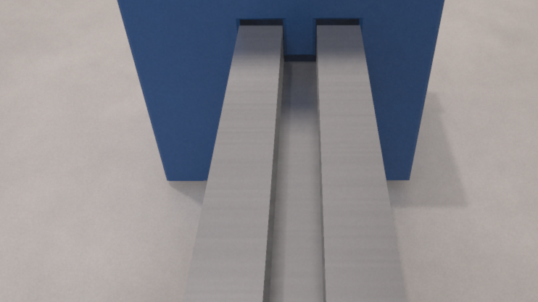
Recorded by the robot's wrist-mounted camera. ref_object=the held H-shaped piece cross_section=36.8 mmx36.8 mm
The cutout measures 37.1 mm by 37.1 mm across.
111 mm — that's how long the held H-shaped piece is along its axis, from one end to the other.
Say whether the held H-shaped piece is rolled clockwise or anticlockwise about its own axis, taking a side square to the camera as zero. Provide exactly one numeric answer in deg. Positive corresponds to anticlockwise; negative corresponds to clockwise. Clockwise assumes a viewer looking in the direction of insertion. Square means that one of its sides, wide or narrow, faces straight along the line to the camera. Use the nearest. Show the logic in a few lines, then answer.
Across its tip, its midline runs from (248, 73) to (352, 72)
Square to the camera, that would run from (248, 72) to (352, 73)
So it's rolled about 1° anticlockwise
Answer: 1
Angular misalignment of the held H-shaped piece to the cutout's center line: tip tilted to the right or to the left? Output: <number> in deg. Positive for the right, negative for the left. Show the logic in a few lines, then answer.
Tip at (300, 72)
50 mm back along its center line: (298, 187)
If it were straight, that would be at (298, 187)
The difference has a component of 0.2 px to the left
At about 3.96 px/mm, that's 0.2 / 3.96 = 0.1 mm
Its tail end leans asin(0.1 / 50) = 0° that way
Answer: 0
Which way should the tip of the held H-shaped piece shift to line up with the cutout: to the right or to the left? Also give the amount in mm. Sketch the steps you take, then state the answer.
Tip at (300, 72), cutout at (300, 70)
Gap along the axis ≈ 1.3 mm
Pushed straight in, it lands at (300, 70)
Its miss has a component of 0.2 px to the right
Scale that way ≈ 3.01 px/mm
Offset = 0.2 / 3.01 = 0.1 mm
Answer: 0.1 mm left
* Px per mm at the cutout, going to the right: 3.0
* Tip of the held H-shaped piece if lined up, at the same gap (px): (300, 72)
